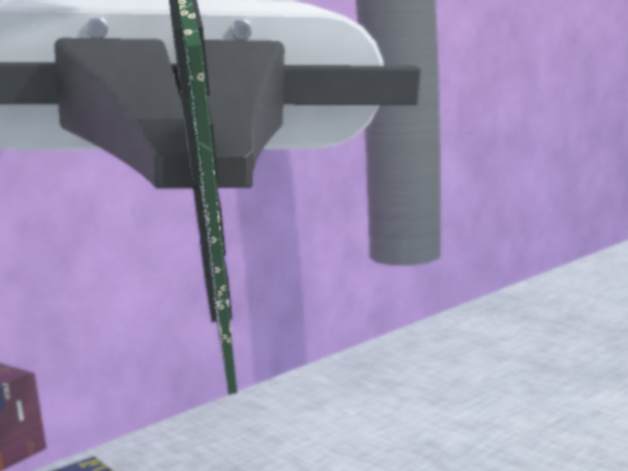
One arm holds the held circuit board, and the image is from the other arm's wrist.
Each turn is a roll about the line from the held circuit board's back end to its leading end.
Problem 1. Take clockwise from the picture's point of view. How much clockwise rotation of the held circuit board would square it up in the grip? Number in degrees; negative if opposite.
+7

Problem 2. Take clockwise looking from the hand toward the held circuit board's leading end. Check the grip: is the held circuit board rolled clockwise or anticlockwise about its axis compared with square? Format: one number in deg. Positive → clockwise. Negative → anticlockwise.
+7

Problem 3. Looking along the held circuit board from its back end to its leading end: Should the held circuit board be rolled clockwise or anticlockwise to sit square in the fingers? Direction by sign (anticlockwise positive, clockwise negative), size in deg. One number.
+7

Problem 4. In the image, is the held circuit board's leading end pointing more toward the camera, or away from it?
toward
